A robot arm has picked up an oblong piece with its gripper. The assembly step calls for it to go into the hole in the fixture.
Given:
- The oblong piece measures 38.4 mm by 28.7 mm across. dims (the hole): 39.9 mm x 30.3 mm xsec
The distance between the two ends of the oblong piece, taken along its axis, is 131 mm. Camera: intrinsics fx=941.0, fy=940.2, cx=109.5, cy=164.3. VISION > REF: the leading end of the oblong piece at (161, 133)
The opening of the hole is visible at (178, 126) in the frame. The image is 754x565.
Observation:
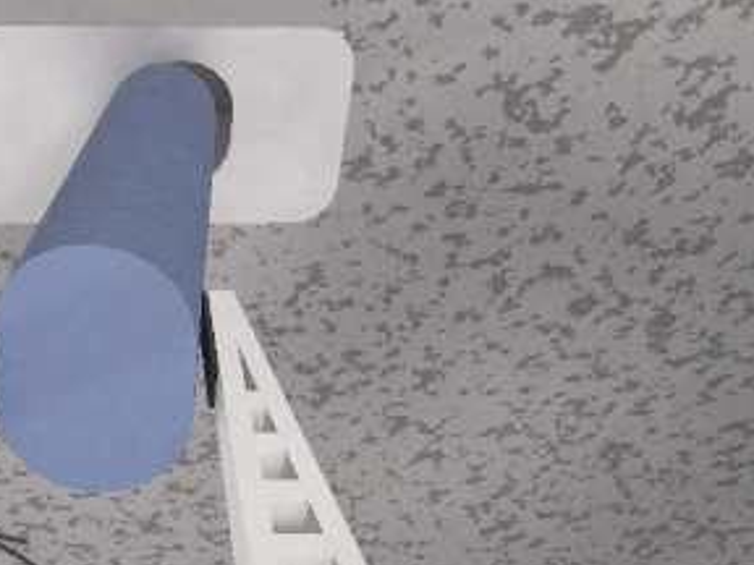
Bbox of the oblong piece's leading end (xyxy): [109, 64, 215, 199]
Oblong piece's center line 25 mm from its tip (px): (154, 158)
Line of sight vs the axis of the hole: 27°
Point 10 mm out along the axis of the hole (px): (181, 143)
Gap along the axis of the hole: 7.5 mm
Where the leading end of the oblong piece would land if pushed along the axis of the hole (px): (160, 120)
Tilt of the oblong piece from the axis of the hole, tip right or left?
Right
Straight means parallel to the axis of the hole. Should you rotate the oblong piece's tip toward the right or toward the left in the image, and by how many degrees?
Toward the left, 6°
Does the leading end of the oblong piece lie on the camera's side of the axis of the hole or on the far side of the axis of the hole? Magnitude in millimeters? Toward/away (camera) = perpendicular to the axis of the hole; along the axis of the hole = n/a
2.8 mm to the camera's side
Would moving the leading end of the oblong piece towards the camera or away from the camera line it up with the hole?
Away
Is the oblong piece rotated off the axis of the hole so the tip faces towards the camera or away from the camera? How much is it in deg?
14° away
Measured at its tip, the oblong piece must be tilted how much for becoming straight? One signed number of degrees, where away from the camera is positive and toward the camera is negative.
-14°
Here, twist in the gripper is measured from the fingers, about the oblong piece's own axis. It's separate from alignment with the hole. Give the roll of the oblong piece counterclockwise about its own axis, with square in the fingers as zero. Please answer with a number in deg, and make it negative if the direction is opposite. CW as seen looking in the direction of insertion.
-1
